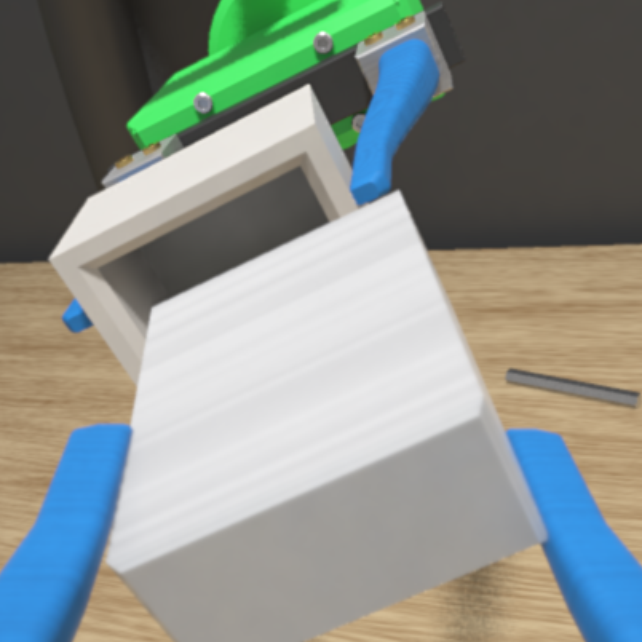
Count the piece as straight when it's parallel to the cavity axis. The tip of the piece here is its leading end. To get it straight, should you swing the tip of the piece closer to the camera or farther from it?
farther

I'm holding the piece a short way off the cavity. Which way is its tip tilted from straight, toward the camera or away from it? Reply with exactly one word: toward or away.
toward

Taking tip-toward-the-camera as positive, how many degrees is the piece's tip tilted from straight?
4 degrees

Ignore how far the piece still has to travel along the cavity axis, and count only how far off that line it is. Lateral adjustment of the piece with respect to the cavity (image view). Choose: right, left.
Left

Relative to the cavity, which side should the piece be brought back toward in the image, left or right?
Left

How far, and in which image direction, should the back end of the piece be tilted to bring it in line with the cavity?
2° to the left

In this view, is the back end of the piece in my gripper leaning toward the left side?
No

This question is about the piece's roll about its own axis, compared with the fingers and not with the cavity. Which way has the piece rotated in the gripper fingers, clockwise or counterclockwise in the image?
Counterclockwise

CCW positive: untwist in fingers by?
-28°

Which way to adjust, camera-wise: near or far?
Far.

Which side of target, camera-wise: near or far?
Near.
